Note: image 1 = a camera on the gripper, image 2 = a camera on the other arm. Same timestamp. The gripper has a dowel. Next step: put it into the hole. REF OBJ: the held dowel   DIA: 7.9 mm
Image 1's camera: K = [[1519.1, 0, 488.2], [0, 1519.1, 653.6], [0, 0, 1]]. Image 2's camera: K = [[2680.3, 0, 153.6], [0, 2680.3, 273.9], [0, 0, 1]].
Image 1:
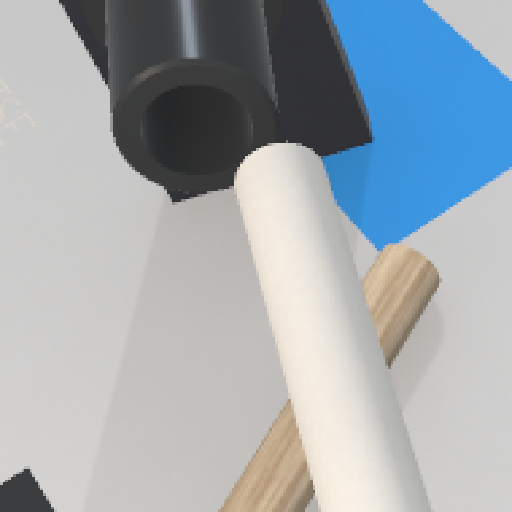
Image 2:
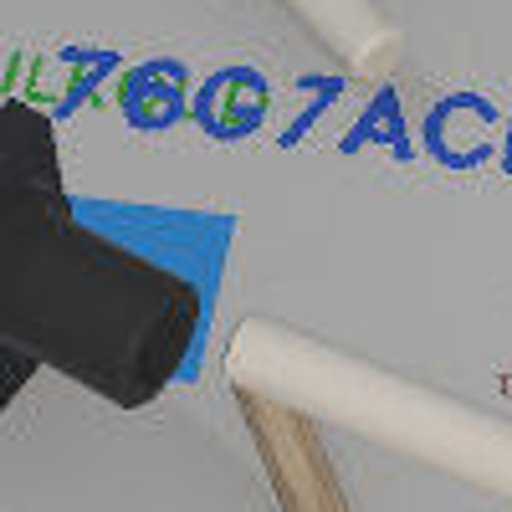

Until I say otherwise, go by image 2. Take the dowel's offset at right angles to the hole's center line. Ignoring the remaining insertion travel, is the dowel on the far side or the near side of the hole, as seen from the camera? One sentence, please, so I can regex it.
It is on the far side.
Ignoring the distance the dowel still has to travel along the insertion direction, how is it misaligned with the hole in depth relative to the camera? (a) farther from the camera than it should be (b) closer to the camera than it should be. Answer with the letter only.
a
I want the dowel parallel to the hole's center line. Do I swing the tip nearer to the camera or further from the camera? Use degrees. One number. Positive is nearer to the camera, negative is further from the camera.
-3
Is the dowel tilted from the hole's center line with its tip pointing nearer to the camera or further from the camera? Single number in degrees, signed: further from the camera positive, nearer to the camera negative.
-3
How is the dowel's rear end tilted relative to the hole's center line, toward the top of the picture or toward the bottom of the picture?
Up
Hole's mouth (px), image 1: [197, 131]
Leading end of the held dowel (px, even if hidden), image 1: [279, 174]
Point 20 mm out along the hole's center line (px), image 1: [214, 301]
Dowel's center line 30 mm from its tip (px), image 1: [354, 435]
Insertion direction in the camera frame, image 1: [-0.17, -0.85, 0.50]
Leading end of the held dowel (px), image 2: [236, 343]
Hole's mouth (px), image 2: [161, 348]
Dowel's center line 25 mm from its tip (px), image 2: [460, 438]
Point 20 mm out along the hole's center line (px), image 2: [329, 440]
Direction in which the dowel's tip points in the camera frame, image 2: [-0.87, -0.36, 0.34]
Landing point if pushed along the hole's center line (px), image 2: [197, 321]
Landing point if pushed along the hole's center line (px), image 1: [273, 136]
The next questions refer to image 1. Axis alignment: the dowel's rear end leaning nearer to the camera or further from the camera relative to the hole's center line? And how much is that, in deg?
Nearer, 2 deg
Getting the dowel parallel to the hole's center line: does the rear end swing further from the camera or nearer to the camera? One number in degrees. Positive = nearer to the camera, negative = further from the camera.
-2
